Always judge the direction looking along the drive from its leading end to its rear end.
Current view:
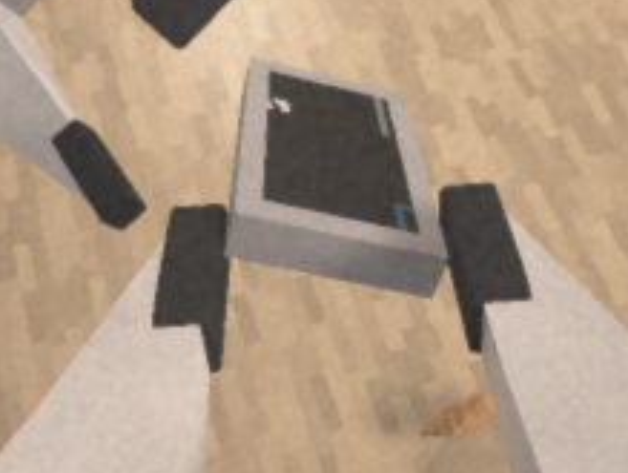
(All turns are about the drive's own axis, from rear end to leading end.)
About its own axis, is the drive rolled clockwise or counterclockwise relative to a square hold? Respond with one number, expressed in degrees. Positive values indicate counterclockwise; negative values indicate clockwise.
20

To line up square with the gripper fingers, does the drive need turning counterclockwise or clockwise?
Clockwise
